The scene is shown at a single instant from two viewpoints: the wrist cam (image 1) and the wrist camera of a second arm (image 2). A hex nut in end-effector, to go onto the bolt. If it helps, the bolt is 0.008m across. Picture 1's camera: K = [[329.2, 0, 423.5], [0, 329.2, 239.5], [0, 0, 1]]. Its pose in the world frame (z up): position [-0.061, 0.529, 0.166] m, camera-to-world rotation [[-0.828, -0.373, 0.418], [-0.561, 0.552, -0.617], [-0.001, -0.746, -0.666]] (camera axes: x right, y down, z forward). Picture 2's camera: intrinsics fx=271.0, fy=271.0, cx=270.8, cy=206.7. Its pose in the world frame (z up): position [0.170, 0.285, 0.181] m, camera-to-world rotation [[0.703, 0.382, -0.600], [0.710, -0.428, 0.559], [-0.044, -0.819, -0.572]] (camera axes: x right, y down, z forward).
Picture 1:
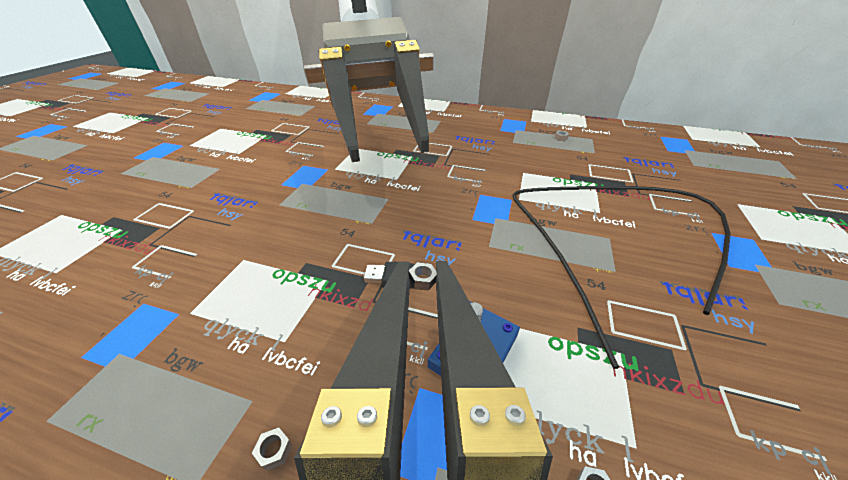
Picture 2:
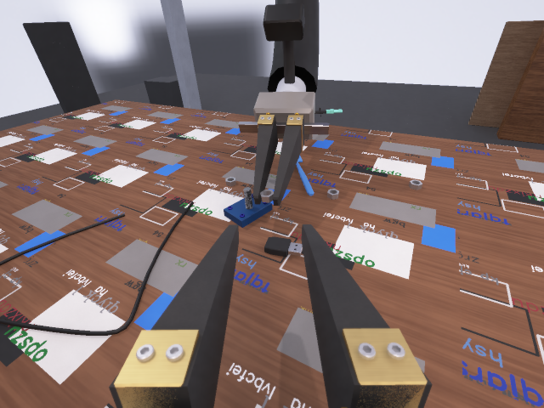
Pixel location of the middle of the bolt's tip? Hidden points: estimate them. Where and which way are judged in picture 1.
(475, 308)
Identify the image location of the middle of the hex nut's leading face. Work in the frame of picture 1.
(422, 281)
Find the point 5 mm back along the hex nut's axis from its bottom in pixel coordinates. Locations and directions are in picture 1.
(423, 274)
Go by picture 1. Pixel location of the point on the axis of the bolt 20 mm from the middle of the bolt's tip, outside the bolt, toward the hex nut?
(479, 281)
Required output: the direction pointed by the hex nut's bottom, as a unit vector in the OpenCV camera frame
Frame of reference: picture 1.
[-0.07, 0.76, 0.65]
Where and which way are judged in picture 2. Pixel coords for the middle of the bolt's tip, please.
(247, 188)
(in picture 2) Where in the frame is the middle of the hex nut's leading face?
(267, 198)
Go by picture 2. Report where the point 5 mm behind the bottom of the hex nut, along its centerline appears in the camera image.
(267, 194)
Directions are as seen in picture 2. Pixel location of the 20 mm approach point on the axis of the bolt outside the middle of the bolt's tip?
(245, 171)
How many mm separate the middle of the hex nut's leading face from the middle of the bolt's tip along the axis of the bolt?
0.7 mm
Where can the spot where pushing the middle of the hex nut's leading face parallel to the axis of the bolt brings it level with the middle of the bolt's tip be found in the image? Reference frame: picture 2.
(267, 199)
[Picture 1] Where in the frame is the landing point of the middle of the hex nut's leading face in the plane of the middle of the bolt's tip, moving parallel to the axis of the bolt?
(422, 281)
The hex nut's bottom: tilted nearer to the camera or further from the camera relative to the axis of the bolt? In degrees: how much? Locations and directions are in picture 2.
0.0°
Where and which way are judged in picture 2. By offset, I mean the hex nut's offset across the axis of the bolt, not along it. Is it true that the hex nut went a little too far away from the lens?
No
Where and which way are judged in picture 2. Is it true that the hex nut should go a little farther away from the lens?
Yes
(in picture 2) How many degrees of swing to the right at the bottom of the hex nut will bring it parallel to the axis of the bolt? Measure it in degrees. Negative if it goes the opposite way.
-4.4
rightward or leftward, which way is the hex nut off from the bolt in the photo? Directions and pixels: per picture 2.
rightward
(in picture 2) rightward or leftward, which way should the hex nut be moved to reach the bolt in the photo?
leftward
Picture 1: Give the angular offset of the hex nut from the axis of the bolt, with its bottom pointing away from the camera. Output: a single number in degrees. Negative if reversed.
-1.7
